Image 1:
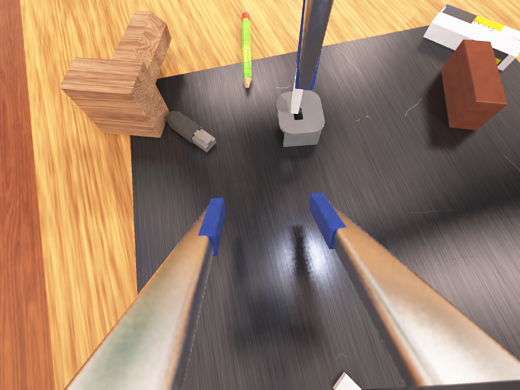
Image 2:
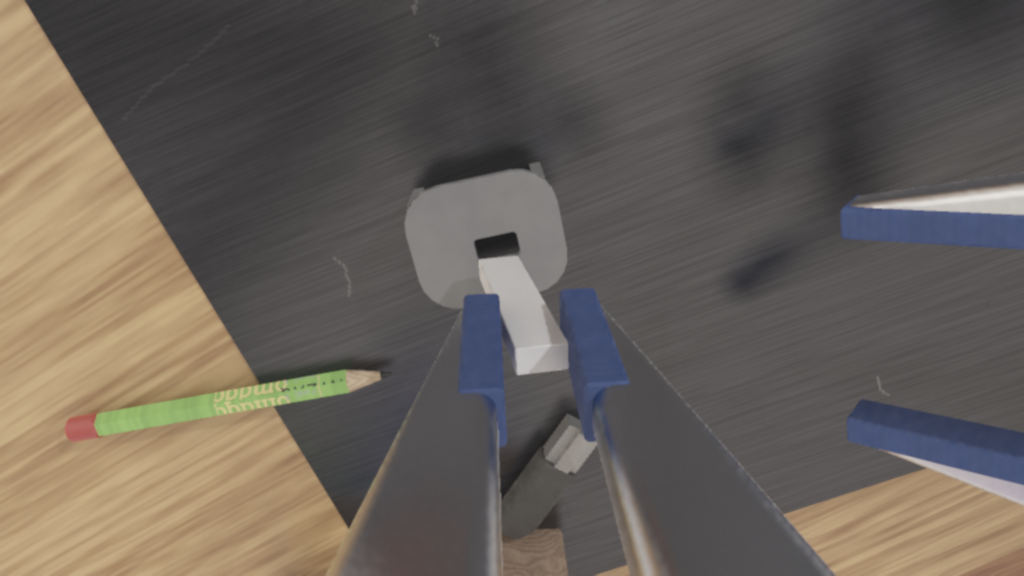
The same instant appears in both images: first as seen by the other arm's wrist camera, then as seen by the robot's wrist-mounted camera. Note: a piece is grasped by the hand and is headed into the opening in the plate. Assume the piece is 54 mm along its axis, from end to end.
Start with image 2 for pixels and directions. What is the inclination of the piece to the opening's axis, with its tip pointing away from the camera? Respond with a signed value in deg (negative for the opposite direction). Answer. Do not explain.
1
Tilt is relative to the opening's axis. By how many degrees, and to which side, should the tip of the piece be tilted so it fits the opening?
8° to the right
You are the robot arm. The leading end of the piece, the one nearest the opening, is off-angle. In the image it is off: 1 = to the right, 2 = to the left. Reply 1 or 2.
2
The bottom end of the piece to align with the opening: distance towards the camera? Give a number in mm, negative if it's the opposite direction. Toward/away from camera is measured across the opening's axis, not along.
3.1
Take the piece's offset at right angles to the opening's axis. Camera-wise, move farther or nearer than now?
Nearer
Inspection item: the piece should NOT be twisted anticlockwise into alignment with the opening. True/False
False
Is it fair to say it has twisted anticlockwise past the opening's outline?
No
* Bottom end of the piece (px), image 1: x=294, y=107
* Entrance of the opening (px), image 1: x=298, y=113
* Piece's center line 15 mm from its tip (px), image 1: x=297, y=94
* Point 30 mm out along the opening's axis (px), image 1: x=302, y=83
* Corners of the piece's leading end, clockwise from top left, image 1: x=291, y=101, x=298, y=101, x=298, y=113, x=290, y=113
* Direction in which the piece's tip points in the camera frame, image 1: [0.02, 0.26, 0.97]
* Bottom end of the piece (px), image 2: x=499, y=267
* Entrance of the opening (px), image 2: x=497, y=247
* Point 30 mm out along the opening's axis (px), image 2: x=499, y=290
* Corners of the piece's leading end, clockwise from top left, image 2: x=478, y=259, x=518, y=255, x=519, y=275, x=479, y=279
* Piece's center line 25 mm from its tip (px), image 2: x=515, y=302
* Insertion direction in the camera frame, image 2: [-0.03, -0.38, 0.92]
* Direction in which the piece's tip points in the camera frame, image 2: [-0.17, -0.35, 0.92]
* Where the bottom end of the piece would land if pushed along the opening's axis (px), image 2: x=498, y=258
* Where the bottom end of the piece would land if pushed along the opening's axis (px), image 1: x=293, y=113
